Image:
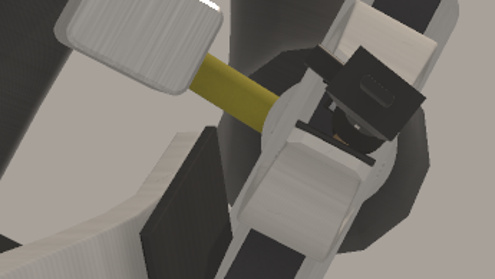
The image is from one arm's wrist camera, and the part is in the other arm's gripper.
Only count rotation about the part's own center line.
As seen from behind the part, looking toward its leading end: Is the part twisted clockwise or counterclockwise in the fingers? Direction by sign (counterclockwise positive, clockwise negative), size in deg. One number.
11

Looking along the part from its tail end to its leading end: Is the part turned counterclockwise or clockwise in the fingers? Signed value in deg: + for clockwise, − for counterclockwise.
-11

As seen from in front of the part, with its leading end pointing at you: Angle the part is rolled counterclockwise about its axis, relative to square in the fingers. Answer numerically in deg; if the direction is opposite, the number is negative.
-11

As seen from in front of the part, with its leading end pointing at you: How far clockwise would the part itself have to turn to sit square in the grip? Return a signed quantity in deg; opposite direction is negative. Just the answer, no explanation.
-11
